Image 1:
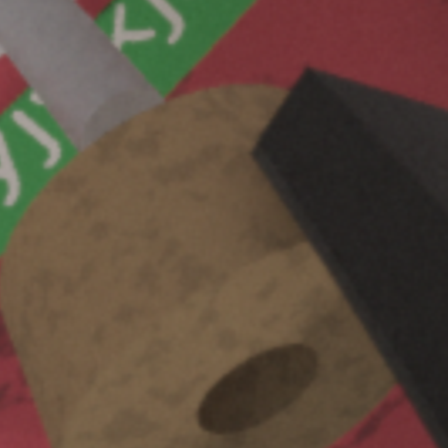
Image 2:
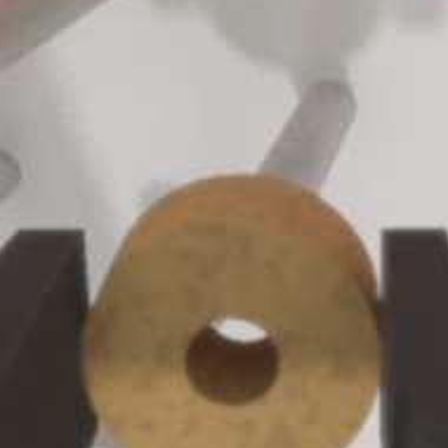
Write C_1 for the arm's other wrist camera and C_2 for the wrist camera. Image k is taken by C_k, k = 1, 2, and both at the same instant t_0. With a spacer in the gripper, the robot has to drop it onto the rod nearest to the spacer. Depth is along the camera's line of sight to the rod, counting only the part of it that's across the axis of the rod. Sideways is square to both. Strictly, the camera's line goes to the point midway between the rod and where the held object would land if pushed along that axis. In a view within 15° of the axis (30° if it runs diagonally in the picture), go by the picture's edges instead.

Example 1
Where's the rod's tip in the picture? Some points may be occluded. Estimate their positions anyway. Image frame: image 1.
(126, 132)

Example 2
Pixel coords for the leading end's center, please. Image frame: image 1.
(174, 235)

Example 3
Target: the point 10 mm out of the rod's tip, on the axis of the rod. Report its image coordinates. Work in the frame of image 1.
(196, 221)

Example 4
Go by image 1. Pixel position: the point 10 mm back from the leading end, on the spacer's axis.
(245, 364)

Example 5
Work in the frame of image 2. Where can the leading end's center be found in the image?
(244, 301)

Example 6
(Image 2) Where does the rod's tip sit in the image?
(257, 239)

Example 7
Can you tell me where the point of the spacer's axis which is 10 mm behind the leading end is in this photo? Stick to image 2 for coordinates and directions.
(234, 353)

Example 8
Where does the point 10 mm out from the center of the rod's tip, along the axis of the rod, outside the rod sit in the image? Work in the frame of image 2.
(233, 283)

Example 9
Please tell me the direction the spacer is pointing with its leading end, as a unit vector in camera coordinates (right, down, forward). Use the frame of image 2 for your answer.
[-0.01, -0.35, 0.94]

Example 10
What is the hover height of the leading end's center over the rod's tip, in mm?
10 mm

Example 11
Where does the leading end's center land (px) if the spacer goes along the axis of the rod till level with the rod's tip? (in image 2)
(268, 253)

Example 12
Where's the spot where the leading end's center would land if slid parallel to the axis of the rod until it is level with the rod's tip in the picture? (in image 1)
(103, 141)

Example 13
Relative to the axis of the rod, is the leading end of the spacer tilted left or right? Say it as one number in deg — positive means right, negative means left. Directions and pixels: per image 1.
5.8

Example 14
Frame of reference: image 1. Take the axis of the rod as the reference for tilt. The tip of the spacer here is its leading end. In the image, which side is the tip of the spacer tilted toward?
Right

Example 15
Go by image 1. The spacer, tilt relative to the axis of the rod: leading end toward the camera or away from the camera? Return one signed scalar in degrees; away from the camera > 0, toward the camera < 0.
-4.6

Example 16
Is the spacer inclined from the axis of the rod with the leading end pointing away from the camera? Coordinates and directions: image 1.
No
